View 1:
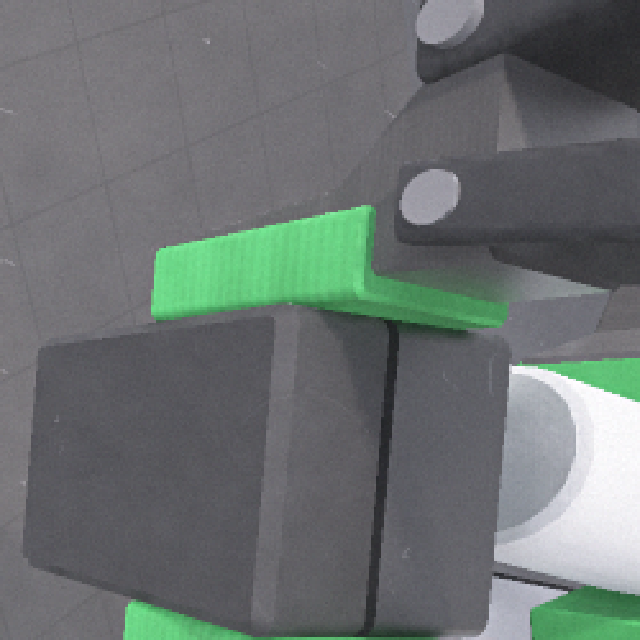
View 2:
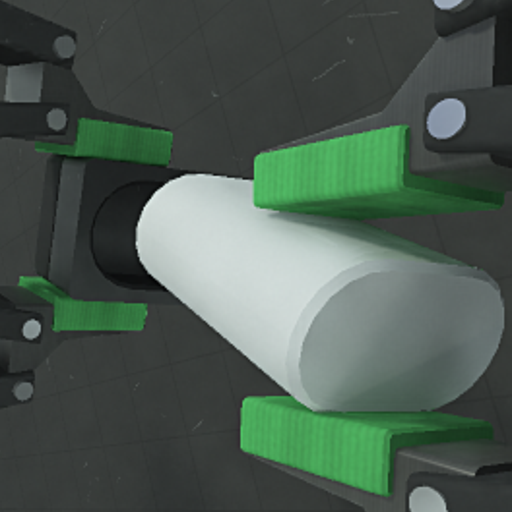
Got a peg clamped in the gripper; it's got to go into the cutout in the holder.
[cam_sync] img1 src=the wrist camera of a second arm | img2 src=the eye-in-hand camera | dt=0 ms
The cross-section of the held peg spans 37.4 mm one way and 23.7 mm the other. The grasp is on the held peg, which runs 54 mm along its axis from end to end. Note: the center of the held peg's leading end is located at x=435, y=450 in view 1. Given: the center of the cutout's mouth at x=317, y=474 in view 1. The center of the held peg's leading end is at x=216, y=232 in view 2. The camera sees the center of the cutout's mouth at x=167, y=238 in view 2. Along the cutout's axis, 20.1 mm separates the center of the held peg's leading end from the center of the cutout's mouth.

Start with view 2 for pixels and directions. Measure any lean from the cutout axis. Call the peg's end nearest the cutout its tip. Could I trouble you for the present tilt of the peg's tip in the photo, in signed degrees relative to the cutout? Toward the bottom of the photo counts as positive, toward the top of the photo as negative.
-9°

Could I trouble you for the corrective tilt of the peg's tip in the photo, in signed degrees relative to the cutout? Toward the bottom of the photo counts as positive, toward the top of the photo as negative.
+9°

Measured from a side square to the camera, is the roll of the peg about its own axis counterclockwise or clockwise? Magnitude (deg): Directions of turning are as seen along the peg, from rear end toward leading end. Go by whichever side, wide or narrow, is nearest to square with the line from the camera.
21 deg counterclockwise

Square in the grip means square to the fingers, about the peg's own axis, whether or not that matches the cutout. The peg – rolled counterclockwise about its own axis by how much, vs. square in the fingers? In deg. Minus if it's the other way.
0

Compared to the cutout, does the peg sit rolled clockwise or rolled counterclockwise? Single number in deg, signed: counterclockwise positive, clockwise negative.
0

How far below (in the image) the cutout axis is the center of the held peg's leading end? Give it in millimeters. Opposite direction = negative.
-4.4
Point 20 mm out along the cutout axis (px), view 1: x=432, y=483
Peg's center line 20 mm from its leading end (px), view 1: x=537, y=481
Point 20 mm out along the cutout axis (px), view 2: x=211, y=252
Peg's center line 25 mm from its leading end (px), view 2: x=286, y=273
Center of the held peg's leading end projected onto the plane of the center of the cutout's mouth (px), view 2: x=170, y=219
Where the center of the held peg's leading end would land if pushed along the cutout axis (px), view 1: x=320, y=439

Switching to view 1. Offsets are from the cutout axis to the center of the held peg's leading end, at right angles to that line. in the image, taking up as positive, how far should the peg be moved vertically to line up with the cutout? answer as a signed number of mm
-4.5 mm

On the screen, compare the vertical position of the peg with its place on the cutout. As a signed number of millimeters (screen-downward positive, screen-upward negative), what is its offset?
-4.5 mm

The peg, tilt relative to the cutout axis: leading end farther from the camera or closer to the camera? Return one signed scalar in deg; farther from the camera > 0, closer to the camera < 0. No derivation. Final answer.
1

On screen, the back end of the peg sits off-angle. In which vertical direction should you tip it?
Up

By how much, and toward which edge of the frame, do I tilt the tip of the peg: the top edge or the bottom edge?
9° toward the bottom edge
